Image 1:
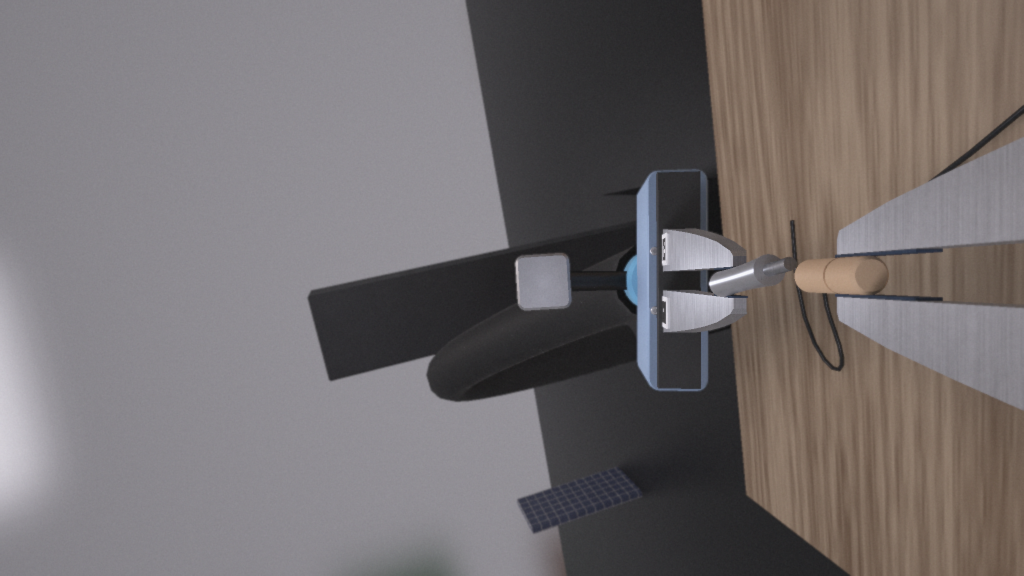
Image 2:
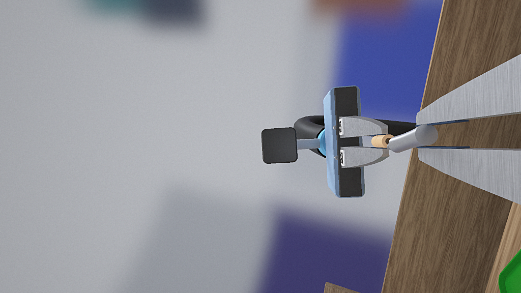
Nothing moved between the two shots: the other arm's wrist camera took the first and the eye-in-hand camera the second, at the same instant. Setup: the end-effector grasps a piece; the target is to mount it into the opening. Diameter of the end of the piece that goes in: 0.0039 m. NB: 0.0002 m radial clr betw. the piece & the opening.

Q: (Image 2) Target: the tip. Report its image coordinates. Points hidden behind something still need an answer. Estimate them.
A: [390, 146]

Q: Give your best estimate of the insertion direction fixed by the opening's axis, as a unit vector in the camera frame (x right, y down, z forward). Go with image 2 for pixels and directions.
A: [0.11, -0.01, 0.99]

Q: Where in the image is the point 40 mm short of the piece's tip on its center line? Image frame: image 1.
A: [731, 281]

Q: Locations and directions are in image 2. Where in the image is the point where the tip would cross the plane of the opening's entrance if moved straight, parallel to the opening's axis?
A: [386, 146]

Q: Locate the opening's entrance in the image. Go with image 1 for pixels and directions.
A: [811, 275]

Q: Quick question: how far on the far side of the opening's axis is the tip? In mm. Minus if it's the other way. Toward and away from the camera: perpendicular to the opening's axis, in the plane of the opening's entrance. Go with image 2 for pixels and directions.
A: -2

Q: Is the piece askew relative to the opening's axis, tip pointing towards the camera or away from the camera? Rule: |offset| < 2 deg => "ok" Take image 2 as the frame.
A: ok

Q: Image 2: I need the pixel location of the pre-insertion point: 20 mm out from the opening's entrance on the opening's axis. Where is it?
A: [401, 140]

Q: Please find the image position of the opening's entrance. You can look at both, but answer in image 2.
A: [388, 141]

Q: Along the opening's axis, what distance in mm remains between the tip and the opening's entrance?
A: 7 mm

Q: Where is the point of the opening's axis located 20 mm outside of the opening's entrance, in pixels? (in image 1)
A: [774, 276]

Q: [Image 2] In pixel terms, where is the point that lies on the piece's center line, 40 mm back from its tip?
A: [418, 137]

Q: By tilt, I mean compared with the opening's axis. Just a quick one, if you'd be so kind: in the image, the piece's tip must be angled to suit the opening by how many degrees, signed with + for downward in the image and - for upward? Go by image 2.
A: -7°

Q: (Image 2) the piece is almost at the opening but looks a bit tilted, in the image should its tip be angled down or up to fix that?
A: its tip should be angled up.

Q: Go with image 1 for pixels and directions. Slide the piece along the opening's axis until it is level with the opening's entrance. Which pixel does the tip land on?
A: [804, 262]

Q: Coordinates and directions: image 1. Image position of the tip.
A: [790, 263]
